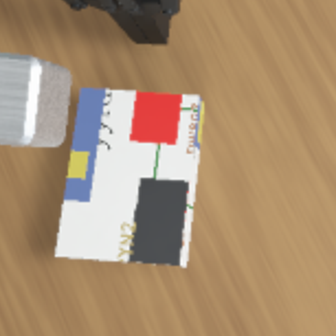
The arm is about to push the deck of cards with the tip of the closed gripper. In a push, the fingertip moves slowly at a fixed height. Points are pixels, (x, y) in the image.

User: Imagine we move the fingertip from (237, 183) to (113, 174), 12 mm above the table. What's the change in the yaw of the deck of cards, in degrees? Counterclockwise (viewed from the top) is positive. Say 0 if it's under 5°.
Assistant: 0
